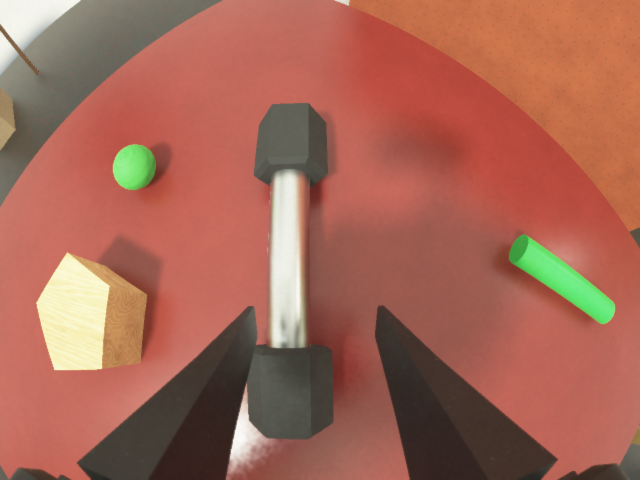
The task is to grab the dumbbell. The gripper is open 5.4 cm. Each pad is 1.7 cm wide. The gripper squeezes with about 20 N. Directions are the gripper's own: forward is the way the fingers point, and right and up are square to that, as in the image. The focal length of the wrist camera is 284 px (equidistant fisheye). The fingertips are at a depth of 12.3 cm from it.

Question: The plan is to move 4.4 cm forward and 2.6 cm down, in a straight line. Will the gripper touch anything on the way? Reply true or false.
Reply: true

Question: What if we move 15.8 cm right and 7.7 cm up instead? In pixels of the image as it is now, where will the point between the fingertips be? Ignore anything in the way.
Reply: (592, 172)

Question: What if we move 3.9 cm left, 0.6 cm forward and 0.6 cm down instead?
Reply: (235, 324)

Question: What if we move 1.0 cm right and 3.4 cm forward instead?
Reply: (333, 290)

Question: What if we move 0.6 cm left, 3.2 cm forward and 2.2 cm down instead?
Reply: (306, 327)
